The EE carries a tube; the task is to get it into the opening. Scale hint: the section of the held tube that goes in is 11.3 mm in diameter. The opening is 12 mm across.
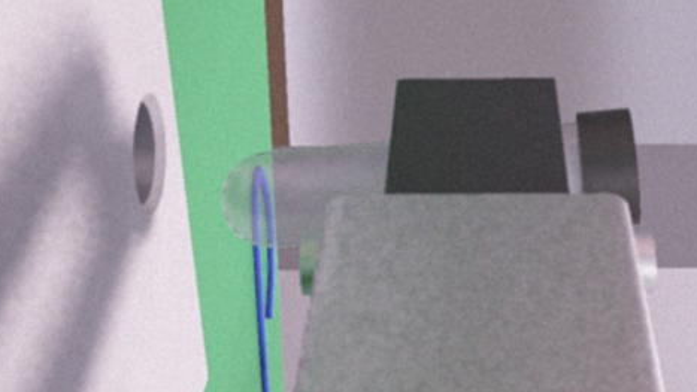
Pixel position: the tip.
(224, 203)

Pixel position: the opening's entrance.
(150, 153)

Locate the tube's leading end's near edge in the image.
(221, 203)

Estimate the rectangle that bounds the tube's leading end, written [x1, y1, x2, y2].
[221, 194, 227, 212]

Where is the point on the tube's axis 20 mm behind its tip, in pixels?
(392, 188)

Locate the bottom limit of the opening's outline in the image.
(150, 205)

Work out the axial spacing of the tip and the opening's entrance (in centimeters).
0.78

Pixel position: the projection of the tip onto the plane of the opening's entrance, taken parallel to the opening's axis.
(158, 203)

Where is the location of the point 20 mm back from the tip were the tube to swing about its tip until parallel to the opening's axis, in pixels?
(394, 202)

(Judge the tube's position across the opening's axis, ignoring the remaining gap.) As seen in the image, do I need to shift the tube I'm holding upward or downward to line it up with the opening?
upward

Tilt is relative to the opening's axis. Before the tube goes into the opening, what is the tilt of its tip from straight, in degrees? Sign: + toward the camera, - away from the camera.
-3°

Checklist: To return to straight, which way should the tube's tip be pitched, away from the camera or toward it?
The tip should be pitched 3° toward the camera.

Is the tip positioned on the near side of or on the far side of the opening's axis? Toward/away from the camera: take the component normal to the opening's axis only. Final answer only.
Far side

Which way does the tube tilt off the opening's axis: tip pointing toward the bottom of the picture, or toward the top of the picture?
Down
